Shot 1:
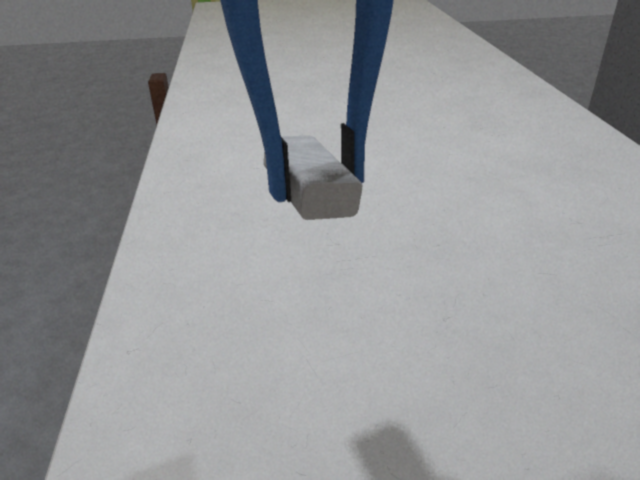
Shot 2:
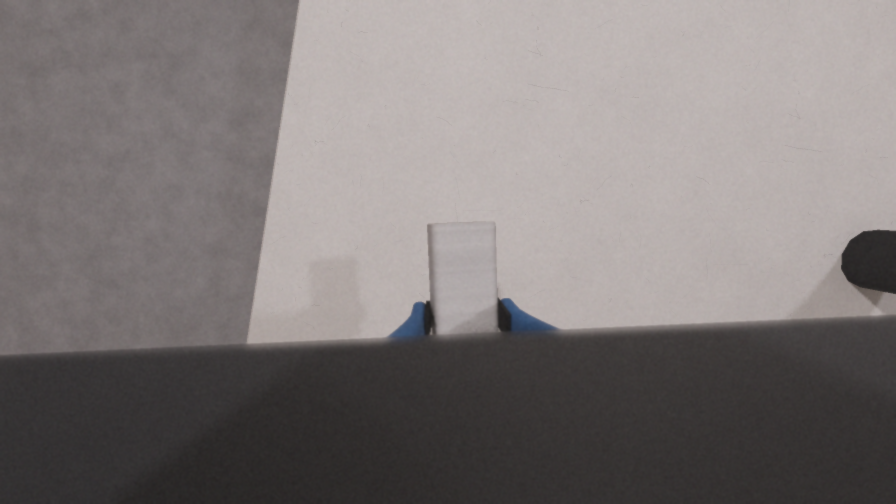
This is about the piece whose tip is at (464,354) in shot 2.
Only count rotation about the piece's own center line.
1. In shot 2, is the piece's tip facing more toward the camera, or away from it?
Away
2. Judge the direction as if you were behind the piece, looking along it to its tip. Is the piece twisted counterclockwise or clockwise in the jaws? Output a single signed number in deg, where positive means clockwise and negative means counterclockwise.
-9.6
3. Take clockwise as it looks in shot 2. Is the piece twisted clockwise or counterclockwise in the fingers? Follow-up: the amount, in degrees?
9.6 degrees counterclockwise
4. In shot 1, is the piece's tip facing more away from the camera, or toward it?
Toward
